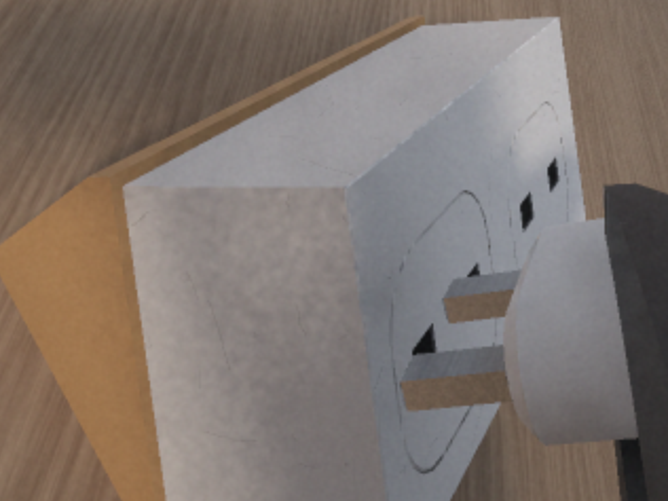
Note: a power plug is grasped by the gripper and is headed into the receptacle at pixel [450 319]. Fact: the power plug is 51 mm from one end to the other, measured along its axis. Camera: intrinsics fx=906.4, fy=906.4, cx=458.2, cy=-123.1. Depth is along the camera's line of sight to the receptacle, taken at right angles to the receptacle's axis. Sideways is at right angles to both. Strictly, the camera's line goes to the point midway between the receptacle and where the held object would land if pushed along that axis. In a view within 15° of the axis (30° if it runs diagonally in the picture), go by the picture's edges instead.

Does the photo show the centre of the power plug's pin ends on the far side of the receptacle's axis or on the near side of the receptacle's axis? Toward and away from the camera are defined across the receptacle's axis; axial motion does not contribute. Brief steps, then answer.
Leading end at (429, 338), receptacle at (450, 319)
Gap along the axis ≈ 6.3 mm
Pushed straight in, it lands at (390, 336)
Its miss has a component of 57.9 px to the near side
Scale that way ≈ 2.57 px/mm
Offset = 57.9 / 2.57 = 22.5 mm
Final answer: Near side
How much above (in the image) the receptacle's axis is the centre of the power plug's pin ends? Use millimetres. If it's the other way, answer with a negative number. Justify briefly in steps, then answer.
Leading end at (429, 338), receptacle at (450, 319)
Gap along the axis ≈ 6.3 mm
Pushed straight in, it lands at (390, 336)
Its miss has a component of 20.5 px toward the bottom of the picture
Scale that way ≈ 7.02 px/mm
Offset = 20.5 / 7.02 = 2.9 mm
Final answer: -2.9
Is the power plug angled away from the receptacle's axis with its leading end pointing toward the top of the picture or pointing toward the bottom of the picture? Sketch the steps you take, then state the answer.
Leading end at (429, 338)
20 mm back along its center line: (562, 323)
If it were straight, that would be at (562, 347)
The difference has a component of 24.9 px toward the top of the picture
At about 8.05 px/mm, that's 24.9 / 8.05 = 3.1 mm
Its rear end leans asin(3.1 / 20) = 9° that way, so its leading end points toward the bottom of the picture
Final answer: Down
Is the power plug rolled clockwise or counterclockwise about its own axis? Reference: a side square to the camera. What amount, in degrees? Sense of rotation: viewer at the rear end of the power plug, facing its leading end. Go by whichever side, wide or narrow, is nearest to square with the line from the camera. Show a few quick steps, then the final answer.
Across its leading end, its midline runs from (426, 325) to (432, 352)
Square to the camera, that would run from (428, 323) to (430, 354)
So it's rolled about 27° counterclockwise
Final answer: Counterclockwise, 27°
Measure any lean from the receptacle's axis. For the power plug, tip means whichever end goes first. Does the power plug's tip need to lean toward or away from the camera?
It needs to lean away from the camera.
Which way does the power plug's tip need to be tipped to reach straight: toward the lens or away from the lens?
Away from the lens, by 3°.
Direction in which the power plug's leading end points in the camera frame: [-0.94, 0.23, 0.24]
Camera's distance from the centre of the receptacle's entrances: 17.1 cm
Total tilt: 9°
